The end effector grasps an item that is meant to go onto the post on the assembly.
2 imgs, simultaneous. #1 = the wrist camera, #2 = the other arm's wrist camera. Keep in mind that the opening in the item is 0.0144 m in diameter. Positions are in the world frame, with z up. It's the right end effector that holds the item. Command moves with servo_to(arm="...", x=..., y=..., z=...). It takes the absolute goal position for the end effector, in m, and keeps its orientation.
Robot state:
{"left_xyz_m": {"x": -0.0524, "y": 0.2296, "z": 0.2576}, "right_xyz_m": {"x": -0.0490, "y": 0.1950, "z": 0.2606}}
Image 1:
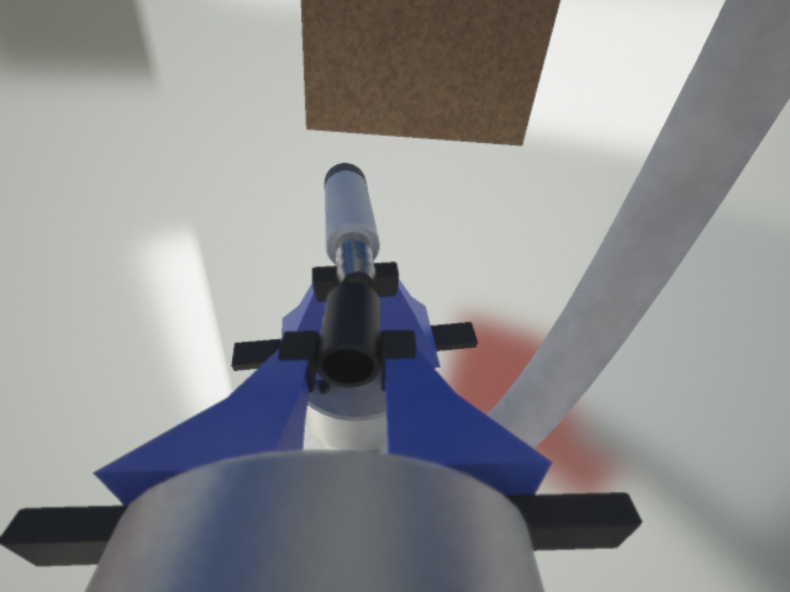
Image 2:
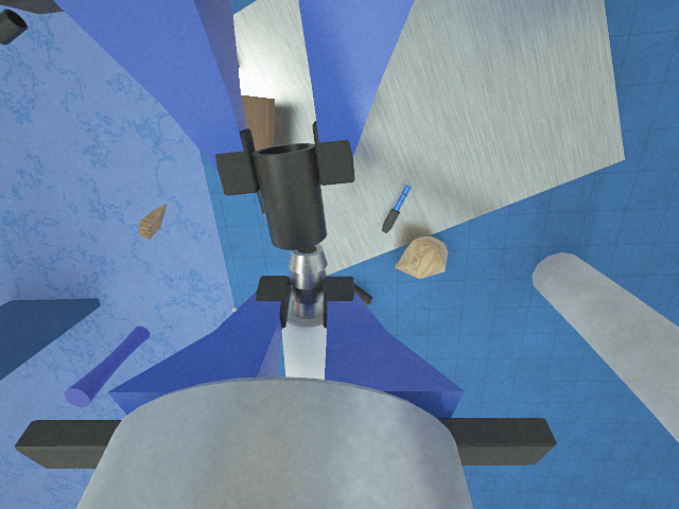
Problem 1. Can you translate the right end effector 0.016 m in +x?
servo_to(arm="right", x=-0.0330, y=0.1950, z=0.2606)
